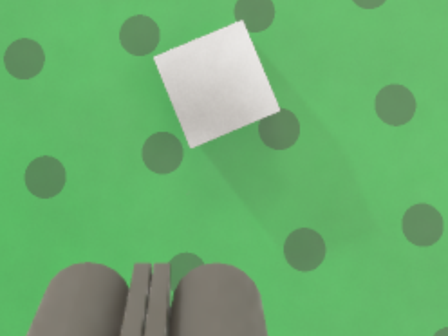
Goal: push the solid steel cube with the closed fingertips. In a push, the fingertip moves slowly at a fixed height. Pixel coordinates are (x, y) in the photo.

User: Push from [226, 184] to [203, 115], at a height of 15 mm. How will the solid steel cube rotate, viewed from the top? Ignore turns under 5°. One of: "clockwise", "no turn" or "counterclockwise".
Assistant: clockwise
